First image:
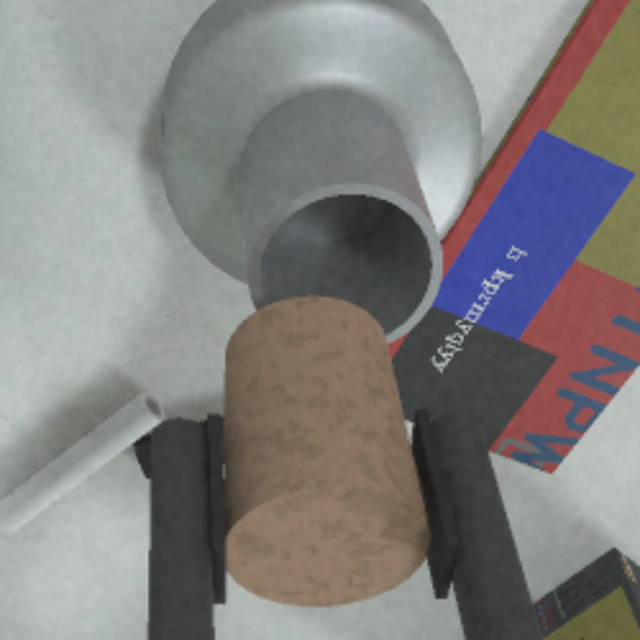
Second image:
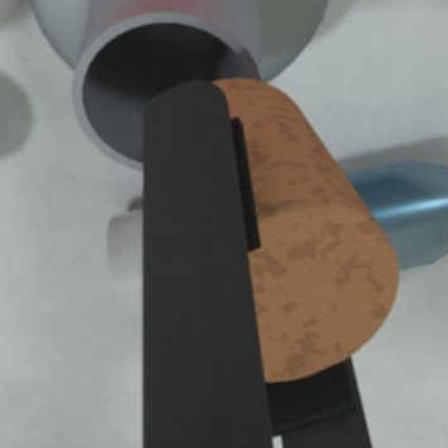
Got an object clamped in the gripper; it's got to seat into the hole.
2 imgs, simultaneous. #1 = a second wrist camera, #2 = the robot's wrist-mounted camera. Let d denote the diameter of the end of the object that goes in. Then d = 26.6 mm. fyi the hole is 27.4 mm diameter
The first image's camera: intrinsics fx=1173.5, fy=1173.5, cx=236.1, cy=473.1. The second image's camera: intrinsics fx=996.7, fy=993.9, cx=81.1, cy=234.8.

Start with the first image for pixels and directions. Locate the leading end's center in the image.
x=306, y=356
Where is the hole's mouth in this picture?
x=345, y=274
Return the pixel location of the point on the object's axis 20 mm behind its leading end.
x=316, y=456
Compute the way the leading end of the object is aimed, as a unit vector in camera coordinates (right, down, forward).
[-0.04, -0.78, 0.62]
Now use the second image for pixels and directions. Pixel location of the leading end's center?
x=228, y=153
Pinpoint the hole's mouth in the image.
x=166, y=98
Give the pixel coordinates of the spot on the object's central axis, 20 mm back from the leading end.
x=256, y=223
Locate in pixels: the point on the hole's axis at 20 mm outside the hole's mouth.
x=159, y=171
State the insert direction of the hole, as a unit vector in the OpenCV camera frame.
[0.11, -0.64, 0.76]
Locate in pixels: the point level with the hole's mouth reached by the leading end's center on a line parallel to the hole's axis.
x=228, y=112
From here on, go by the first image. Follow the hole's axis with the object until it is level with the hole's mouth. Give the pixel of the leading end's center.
x=300, y=317
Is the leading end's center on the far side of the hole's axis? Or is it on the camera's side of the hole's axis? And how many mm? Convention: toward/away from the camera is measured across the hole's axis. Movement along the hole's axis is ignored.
6.3 mm to the far side
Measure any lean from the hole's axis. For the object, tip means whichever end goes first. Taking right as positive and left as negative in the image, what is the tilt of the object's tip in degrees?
2°
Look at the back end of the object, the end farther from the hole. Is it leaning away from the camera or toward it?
Away
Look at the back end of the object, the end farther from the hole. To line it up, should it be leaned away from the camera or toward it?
Toward it
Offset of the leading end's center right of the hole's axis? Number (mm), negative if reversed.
-8.2
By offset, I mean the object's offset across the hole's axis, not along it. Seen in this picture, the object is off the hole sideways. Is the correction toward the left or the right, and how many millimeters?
Toward the right, 8.2 mm
